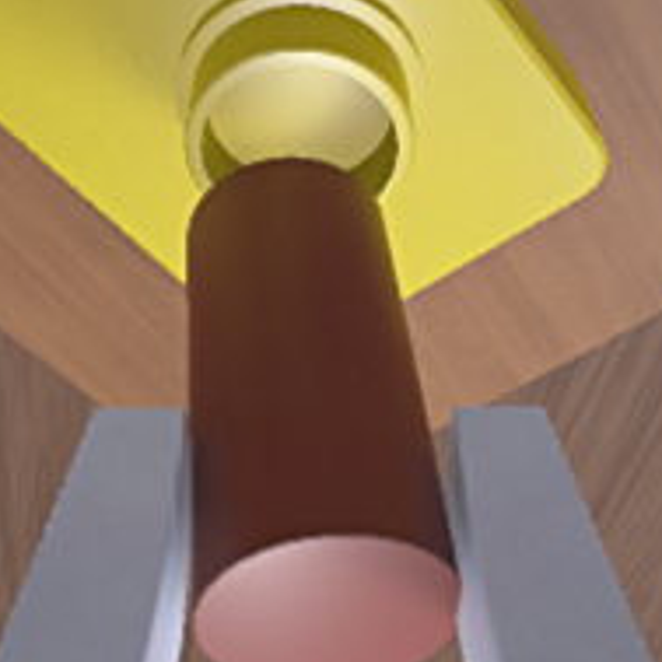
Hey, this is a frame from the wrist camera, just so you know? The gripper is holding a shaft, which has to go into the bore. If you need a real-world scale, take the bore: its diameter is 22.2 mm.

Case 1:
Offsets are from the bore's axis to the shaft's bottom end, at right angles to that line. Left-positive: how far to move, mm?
-1 mm
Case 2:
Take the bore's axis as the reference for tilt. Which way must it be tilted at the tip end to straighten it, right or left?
right
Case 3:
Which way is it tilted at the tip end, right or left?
left
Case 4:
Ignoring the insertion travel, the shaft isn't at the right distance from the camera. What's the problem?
It's too far from the camera.
